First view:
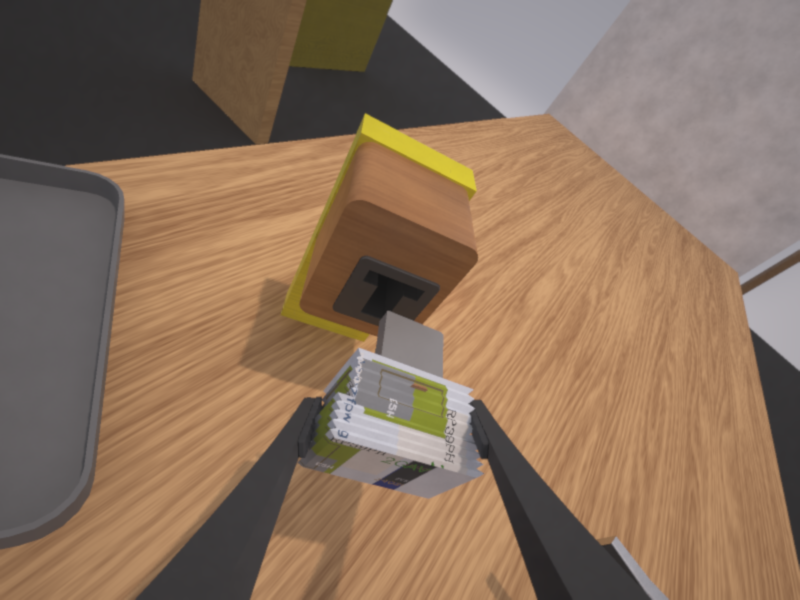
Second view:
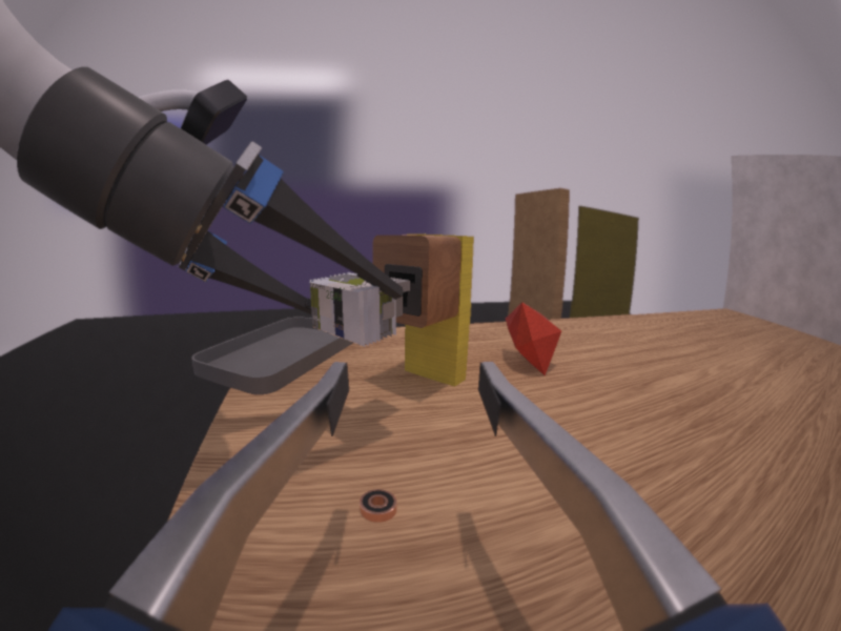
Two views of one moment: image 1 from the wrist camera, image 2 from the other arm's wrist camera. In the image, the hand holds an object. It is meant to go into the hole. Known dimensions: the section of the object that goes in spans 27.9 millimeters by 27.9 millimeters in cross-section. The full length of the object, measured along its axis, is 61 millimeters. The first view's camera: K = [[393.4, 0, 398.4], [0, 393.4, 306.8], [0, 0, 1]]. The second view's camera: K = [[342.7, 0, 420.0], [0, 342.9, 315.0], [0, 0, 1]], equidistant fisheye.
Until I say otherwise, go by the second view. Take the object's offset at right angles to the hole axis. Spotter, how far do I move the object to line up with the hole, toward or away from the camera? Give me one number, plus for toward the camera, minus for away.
-9 mm
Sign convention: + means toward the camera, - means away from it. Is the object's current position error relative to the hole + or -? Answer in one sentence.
The error is +.
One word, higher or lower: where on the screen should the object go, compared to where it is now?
higher
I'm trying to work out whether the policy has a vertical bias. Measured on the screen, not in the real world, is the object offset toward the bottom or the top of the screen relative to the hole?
Bottom
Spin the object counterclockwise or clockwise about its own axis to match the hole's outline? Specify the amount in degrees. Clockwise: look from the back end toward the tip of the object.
counterclockwise, 0.8 degrees
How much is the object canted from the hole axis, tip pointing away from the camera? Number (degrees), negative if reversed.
-2.9
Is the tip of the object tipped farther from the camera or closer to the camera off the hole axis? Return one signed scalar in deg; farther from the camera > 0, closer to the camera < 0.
-2.9
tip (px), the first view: (401, 337)
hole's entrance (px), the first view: (384, 299)
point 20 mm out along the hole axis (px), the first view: (382, 332)
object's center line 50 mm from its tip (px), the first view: (390, 443)
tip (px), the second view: (396, 296)
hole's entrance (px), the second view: (401, 289)
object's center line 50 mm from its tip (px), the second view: (345, 308)
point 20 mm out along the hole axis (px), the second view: (384, 292)
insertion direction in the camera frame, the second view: [0.60, -0.17, 0.78]
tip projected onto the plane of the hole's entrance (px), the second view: (411, 293)
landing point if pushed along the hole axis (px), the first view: (401, 308)
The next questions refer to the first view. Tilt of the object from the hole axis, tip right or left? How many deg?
right, 3.1 degrees
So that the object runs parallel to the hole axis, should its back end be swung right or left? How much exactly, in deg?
right, 3.1 degrees
